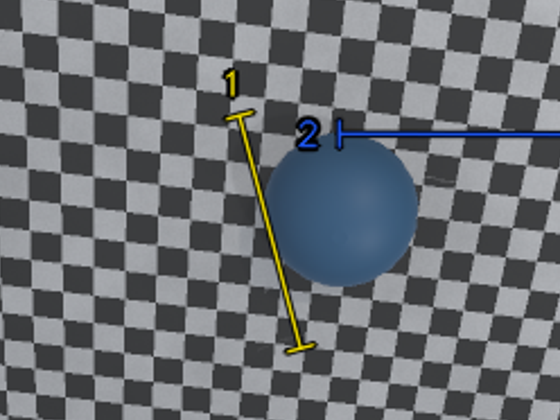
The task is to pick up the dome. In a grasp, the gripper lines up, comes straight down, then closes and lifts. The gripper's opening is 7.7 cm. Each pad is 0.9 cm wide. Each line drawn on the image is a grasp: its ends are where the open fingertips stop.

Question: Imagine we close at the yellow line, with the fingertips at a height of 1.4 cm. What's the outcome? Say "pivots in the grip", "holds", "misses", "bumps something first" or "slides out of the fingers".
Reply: slides out of the fingers
